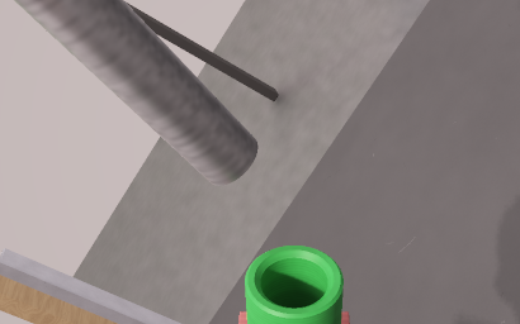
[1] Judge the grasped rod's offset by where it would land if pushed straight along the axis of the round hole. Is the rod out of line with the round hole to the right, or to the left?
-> left

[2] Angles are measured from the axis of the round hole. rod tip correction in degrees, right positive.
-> -33

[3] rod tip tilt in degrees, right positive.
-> 33

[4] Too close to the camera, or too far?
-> Too far.

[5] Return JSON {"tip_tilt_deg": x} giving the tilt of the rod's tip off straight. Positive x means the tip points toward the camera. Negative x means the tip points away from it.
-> {"tip_tilt_deg": -7}
